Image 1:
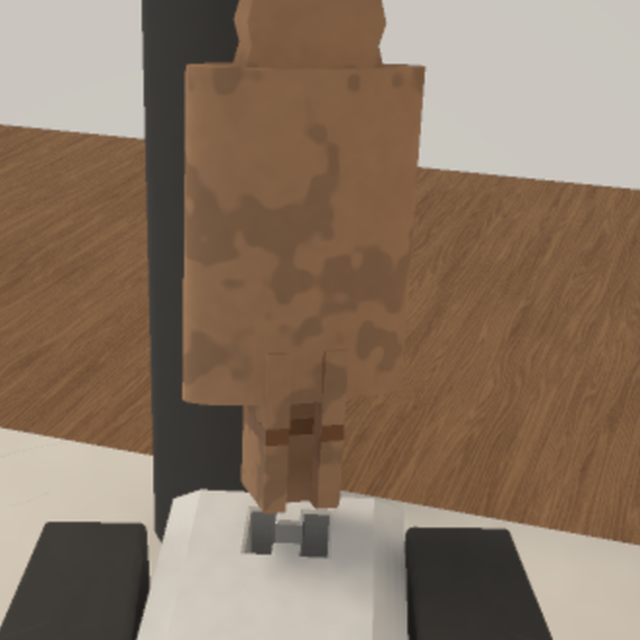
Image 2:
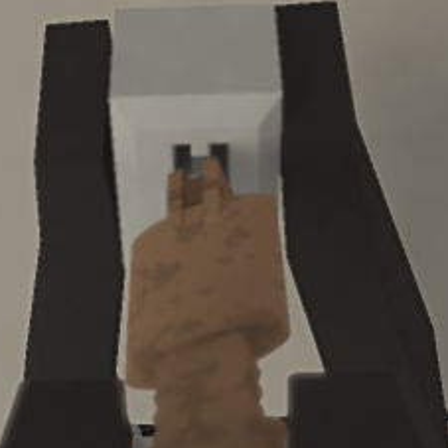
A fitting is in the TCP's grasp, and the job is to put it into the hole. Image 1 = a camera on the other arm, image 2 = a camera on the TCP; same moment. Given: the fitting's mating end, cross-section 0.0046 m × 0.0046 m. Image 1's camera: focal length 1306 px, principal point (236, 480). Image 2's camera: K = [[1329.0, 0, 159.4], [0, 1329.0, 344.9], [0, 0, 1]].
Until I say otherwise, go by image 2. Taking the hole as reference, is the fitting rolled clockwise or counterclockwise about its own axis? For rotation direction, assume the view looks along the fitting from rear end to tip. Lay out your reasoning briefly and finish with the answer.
Across its tip, its midline runs from (177, 193) to (226, 175)
Matched to the hole, that would run from (175, 185) to (227, 183)
So it's rolled about 21° counterclockwise
=> Counterclockwise

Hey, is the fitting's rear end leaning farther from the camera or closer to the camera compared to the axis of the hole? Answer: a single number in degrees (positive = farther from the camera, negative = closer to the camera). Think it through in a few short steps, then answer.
If it were straight, the fitting would be seen about 40° from end-on
It's seen about 31° from end-on
Its rear end leans 40 - 31 = 9° closer to the camera, so its tip points farther from the camera
=> -9
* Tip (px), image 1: (289, 496)
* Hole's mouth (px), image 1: (288, 531)
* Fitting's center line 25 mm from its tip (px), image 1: (308, 49)
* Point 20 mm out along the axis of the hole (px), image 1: (297, 207)
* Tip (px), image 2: (201, 184)
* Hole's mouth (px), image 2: (201, 166)
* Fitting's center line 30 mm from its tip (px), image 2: (208, 408)
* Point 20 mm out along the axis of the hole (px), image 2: (204, 328)
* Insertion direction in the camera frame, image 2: [0.01, -0.72, 0.69]
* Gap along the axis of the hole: 2.5 mm
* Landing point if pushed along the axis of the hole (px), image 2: (201, 166)
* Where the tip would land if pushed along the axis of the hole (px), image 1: (288, 531)

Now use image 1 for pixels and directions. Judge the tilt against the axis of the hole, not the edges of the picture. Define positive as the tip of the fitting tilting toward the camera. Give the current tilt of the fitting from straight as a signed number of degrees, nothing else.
8

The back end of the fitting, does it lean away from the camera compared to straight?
Yes

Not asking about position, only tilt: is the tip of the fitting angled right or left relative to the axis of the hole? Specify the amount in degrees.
Left, 1 deg

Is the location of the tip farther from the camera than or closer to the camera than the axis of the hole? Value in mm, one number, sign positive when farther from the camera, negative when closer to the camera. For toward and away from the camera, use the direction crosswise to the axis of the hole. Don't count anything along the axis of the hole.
0.0

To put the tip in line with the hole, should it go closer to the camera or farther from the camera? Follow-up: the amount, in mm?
0.0 mm
